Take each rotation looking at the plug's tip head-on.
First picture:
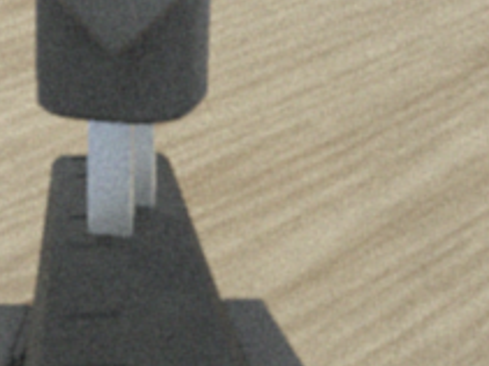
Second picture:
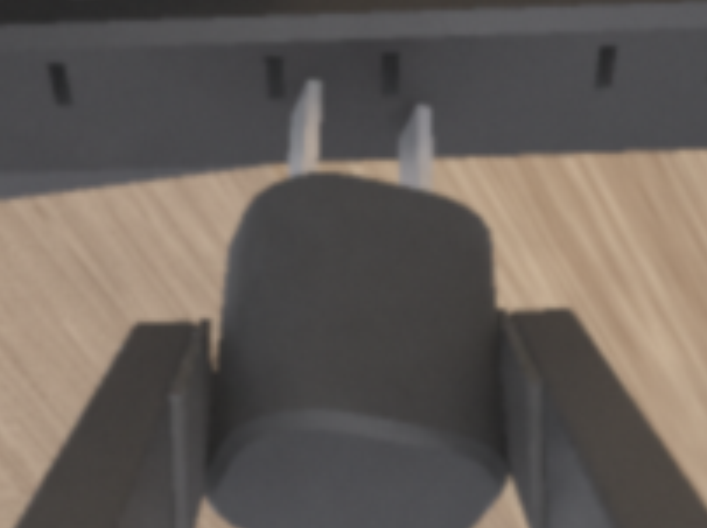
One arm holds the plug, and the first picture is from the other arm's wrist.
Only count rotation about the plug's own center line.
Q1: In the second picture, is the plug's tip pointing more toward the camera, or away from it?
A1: away
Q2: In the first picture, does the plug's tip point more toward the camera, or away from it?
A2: away
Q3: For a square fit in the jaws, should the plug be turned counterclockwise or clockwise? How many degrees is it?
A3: clockwise, 19.0 degrees
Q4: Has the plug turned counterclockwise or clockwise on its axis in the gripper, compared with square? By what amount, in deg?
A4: counterclockwise, 19.0 degrees
